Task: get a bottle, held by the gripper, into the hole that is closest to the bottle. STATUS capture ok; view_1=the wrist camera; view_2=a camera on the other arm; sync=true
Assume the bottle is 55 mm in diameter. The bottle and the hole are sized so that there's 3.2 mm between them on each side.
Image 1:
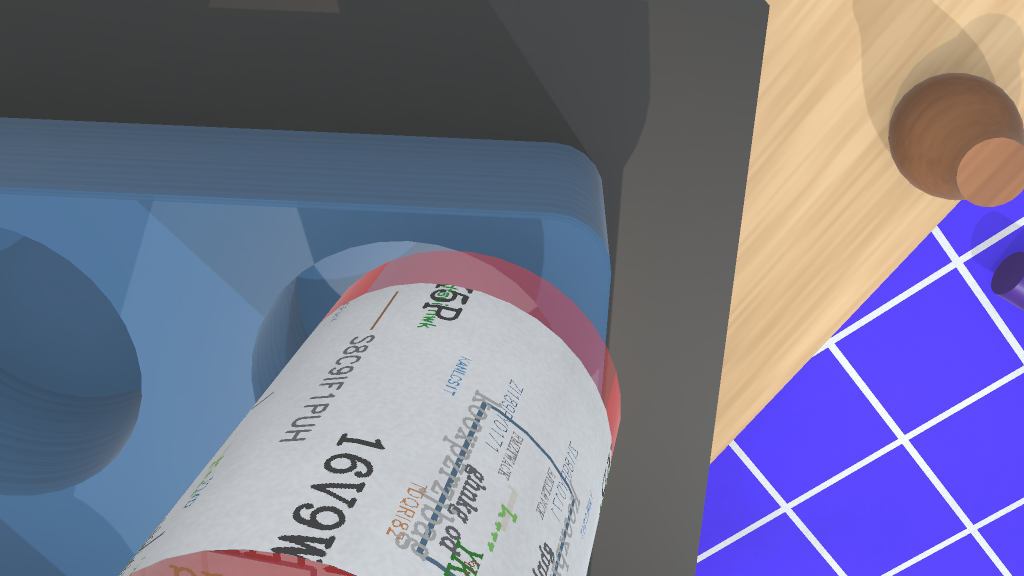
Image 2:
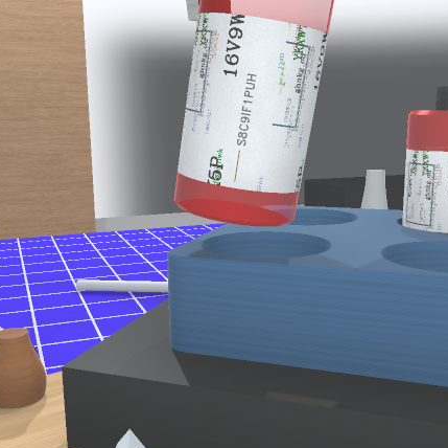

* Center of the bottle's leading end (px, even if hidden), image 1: [467, 388]
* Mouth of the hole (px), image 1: [408, 387]
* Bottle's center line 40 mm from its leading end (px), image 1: [400, 528]
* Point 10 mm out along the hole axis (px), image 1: [402, 414]
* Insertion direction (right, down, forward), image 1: [0.04, -0.42, 0.91]
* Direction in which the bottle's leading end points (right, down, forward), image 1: [0.20, -0.42, 0.88]
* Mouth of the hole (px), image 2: [265, 243]
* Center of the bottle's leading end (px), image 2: [233, 211]
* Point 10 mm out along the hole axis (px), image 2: [266, 222]
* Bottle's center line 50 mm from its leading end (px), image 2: [251, 99]
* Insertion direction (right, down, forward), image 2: [0.01, 0.98, 0.22]
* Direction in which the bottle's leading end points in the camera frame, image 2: [-0.15, 0.96, 0.25]
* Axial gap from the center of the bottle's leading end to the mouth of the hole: 15.8 mm
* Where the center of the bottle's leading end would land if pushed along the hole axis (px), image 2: [234, 246]
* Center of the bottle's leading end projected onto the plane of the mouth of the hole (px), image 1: [473, 346]
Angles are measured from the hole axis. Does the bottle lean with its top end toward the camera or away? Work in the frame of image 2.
toward
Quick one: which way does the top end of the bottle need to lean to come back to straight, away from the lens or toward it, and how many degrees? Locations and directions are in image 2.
Away from the lens, 2°
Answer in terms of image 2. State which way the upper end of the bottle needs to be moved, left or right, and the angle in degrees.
Left, 9 degrees
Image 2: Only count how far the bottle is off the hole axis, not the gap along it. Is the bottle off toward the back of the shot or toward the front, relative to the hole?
Toward the front
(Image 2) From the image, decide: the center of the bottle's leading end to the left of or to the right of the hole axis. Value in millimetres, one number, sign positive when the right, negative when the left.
-14.8
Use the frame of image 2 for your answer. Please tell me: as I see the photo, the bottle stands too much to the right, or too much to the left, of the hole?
Too much to the left
